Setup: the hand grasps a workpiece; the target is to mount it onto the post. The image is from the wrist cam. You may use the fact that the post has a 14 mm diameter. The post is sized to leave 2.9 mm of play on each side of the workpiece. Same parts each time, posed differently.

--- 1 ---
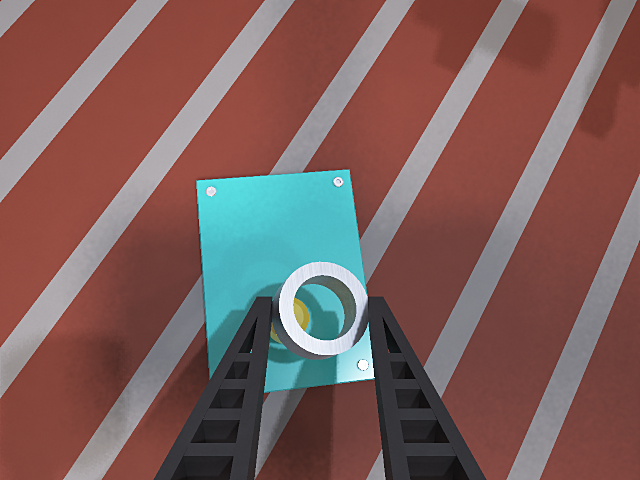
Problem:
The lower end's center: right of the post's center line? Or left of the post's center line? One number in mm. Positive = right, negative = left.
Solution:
7.9

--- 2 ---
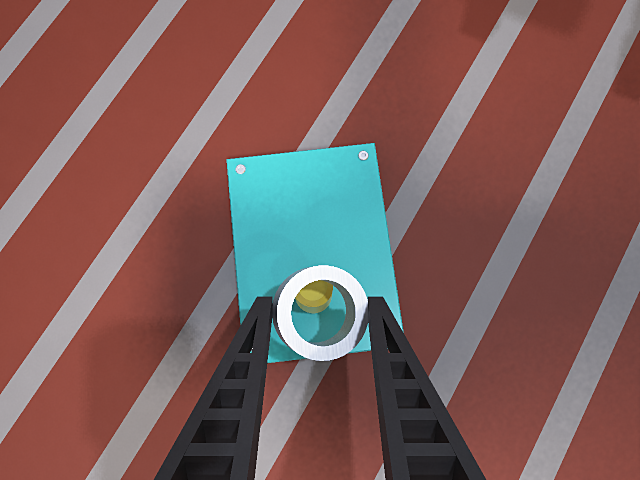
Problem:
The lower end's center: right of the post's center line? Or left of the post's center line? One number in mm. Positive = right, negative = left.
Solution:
1.2

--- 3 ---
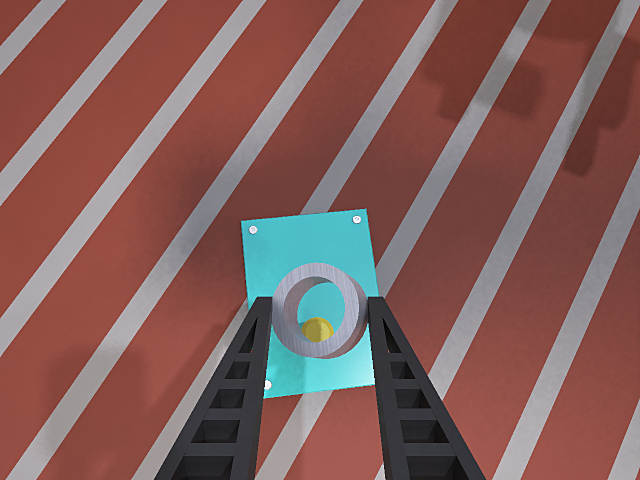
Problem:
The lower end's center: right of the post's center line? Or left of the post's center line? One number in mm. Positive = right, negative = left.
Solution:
0.0

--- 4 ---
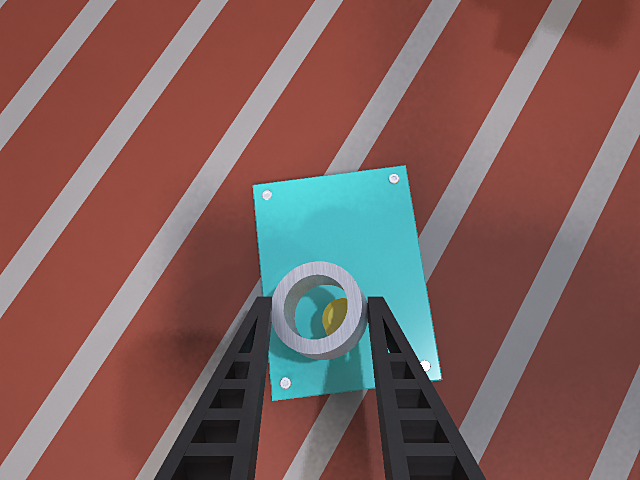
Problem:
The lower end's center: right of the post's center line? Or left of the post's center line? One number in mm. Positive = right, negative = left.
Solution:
-5.9

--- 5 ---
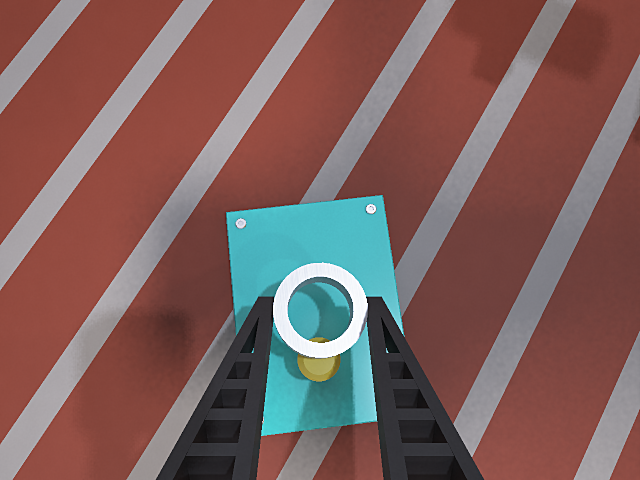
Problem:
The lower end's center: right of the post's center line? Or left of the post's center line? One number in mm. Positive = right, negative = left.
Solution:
-0.1

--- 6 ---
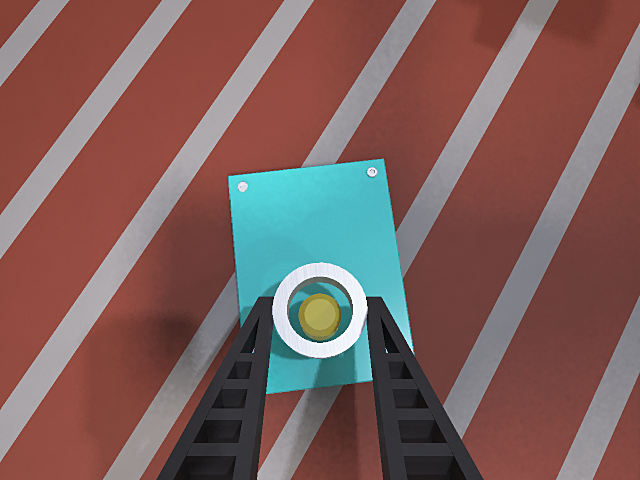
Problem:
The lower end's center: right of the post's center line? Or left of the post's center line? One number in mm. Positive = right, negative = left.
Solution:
0.0

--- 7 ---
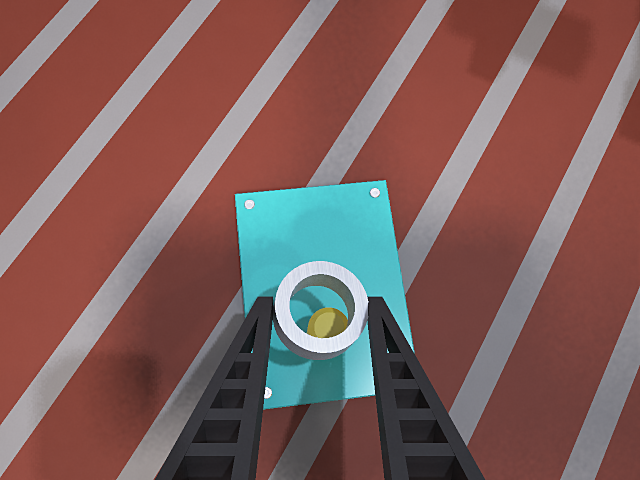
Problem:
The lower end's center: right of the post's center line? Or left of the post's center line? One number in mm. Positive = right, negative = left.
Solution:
-4.4

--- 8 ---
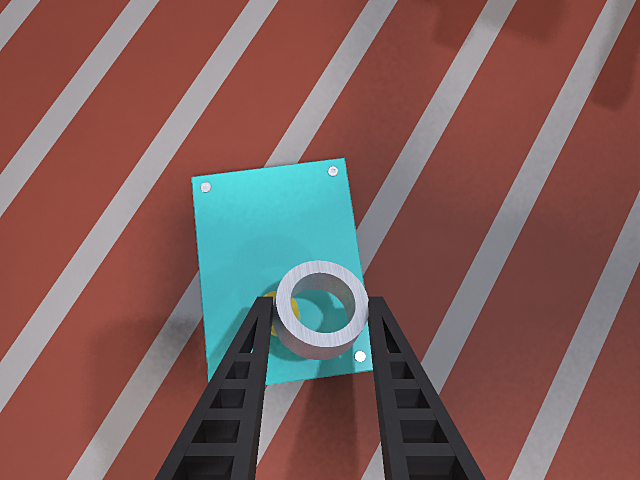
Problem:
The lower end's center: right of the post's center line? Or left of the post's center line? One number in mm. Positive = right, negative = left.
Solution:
13.1
